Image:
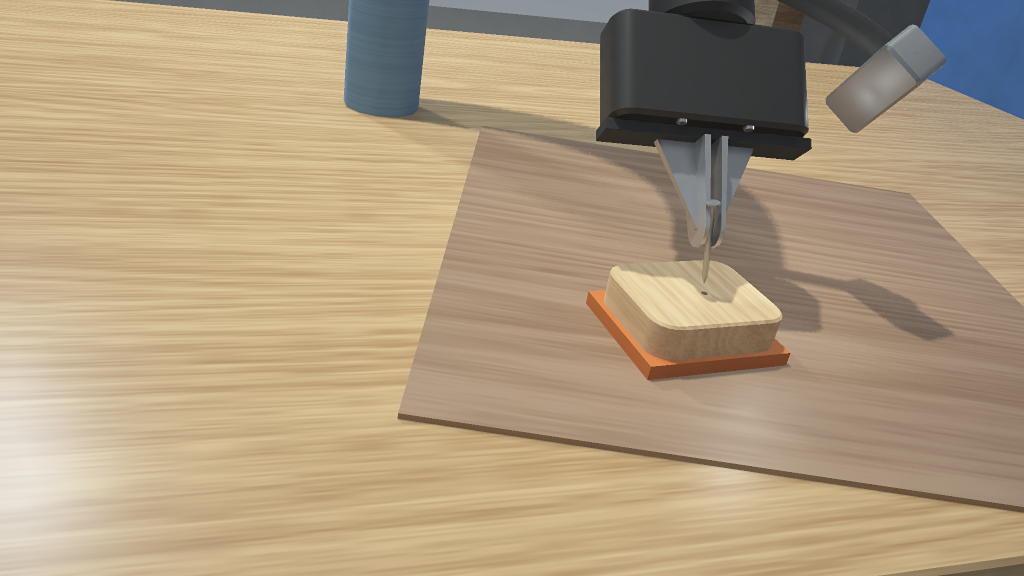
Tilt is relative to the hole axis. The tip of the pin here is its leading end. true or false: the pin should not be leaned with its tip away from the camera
true

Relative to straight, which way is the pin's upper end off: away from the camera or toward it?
Its upper end is off toward the camera.

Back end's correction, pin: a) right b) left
a

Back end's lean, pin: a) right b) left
b

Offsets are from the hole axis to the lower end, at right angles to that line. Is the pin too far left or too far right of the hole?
left

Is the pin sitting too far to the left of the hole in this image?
Yes

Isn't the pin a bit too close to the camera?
No

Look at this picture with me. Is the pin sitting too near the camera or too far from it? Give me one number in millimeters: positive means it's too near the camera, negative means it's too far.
-3.0 mm

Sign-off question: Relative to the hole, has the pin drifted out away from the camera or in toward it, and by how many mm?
Out away from the camera, 3.0 mm
